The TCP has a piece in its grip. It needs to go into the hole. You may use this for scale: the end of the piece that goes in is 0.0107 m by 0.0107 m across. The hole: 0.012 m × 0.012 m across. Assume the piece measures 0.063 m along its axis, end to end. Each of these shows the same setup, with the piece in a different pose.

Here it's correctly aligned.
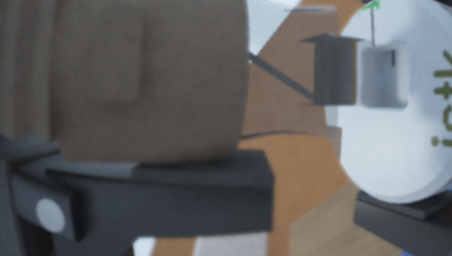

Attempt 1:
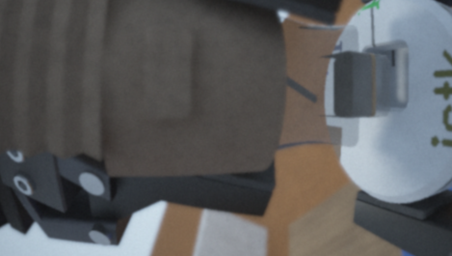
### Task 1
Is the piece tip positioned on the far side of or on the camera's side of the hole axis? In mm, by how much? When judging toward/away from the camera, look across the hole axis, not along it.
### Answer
Far side, 1 mm

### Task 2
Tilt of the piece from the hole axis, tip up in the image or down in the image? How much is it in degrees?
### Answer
0°

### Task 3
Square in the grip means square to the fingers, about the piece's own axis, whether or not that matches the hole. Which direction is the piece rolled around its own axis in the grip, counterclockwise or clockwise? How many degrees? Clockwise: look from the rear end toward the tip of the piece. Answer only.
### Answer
Counterclockwise, 29°

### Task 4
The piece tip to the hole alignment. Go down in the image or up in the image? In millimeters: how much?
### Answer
Up, 2 mm
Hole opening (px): (383, 76)
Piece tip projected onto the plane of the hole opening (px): (378, 87)

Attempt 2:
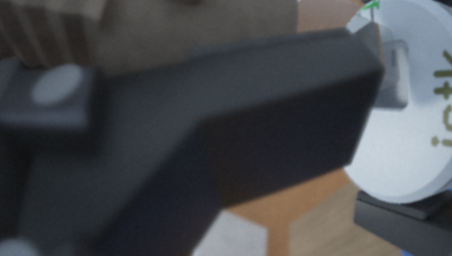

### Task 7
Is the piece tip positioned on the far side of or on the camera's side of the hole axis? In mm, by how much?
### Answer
0 mm

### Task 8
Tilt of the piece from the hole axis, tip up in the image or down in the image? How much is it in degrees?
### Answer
Down, 9°

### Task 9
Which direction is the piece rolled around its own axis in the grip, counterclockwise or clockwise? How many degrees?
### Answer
Clockwise, 31°

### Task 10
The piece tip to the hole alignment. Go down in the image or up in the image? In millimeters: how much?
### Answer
Down, 2 mm
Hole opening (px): (383, 76)
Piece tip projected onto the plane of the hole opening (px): (382, 65)

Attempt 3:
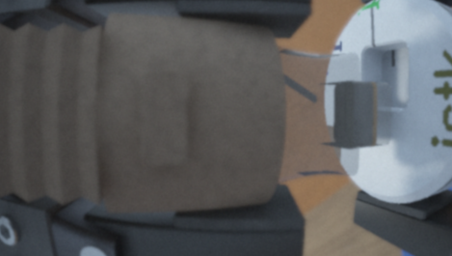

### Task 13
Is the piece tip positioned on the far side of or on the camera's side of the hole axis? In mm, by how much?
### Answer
0 mm

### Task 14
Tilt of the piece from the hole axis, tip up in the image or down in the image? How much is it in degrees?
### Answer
0°

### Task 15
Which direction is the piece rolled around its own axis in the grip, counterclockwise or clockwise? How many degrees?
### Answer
Counterclockwise, 2°

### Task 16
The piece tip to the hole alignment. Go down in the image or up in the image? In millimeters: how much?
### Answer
Up, 7 mm
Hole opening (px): (383, 76)
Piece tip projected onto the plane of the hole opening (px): (380, 113)

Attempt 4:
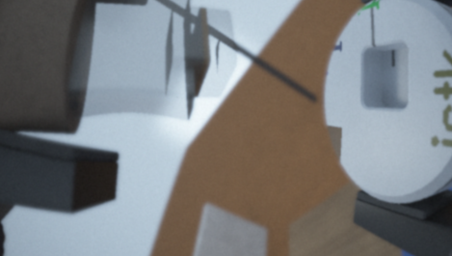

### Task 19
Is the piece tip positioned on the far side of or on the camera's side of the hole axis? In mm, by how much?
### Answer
Far side, 6 mm

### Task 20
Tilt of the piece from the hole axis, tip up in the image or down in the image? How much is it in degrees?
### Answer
0°

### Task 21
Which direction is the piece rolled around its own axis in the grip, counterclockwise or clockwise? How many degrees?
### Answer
Counterclockwise, 18°

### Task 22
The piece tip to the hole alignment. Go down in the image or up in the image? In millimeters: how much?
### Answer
Down, 2 mm
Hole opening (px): (383, 76)
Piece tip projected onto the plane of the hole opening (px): (363, 66)

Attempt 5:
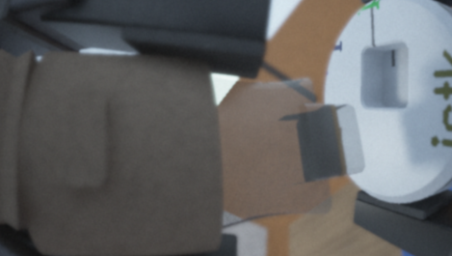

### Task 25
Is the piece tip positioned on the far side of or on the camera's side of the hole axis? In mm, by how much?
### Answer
Camera's side, 1 mm

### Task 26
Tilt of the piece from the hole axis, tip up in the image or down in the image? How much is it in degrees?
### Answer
0°

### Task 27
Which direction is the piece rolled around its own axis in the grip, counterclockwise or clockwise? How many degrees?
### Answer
Counterclockwise, 16°

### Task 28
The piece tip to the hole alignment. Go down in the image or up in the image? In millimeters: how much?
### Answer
Up, 12 mm
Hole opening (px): (383, 76)
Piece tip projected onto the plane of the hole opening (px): (385, 139)

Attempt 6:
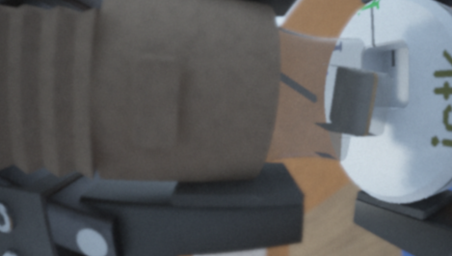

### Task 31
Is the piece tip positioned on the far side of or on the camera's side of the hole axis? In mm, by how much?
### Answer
0 mm

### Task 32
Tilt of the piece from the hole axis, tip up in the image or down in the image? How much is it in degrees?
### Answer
Down, 2°

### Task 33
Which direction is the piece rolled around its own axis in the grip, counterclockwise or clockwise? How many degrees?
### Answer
Clockwise, 9°

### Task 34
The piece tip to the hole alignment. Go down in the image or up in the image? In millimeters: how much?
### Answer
Up, 5 mm
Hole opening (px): (383, 76)
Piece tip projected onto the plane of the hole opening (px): (381, 100)

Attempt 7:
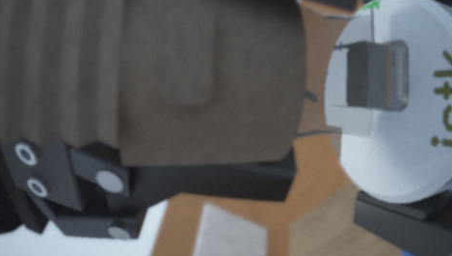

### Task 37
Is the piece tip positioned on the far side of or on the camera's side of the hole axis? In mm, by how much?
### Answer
0 mm

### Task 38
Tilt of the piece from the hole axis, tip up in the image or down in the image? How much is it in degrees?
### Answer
0°

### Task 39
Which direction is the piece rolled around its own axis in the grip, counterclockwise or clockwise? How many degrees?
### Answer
Counterclockwise, 31°

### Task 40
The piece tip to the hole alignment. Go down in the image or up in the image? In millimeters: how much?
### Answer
0 mm
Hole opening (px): (383, 76)
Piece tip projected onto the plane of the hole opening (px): (383, 77)
